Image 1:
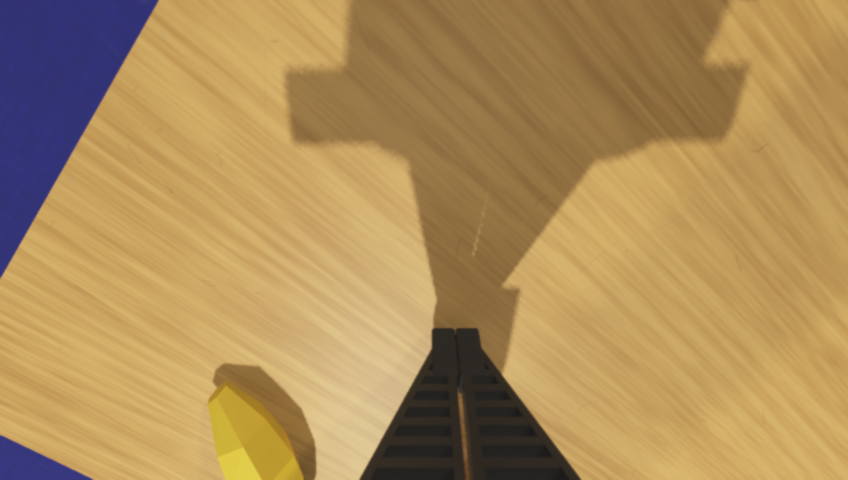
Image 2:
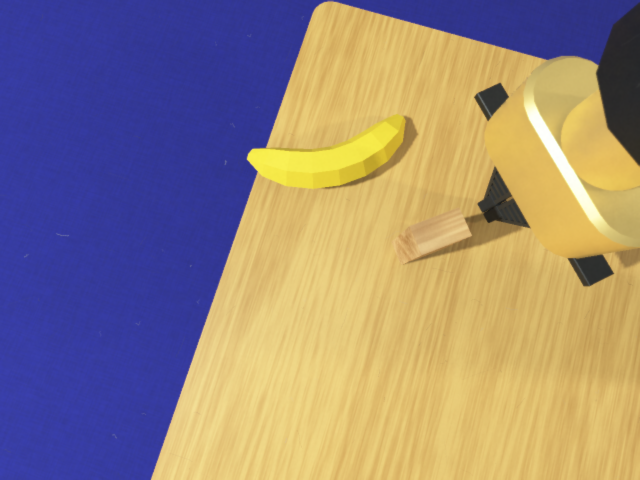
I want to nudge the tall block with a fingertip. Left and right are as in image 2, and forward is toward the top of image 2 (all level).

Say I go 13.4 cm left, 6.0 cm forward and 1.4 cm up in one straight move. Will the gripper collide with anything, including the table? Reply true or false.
true
